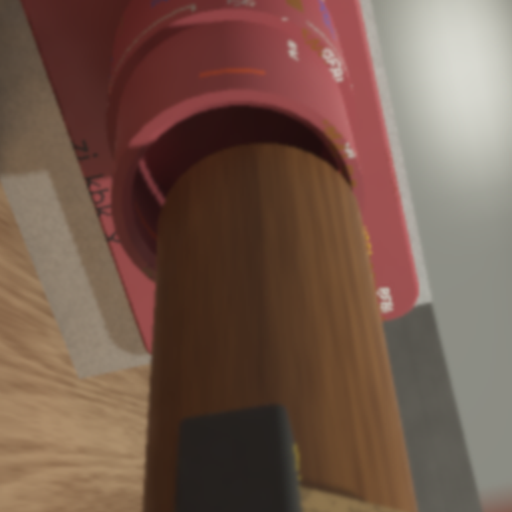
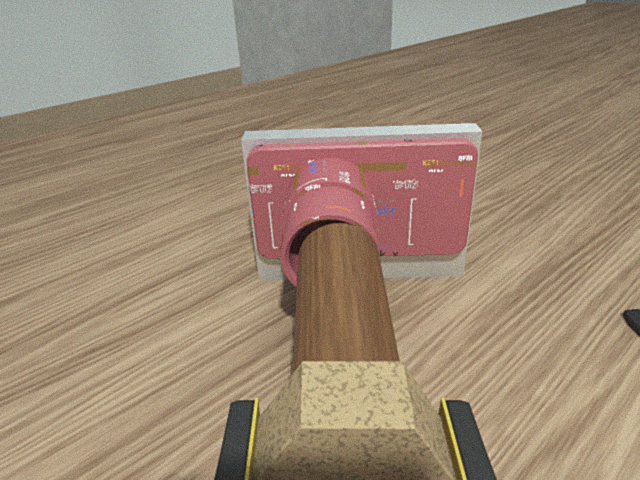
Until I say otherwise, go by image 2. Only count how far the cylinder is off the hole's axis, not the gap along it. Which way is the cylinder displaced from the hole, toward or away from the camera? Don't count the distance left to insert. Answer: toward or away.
toward

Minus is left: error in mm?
4 mm
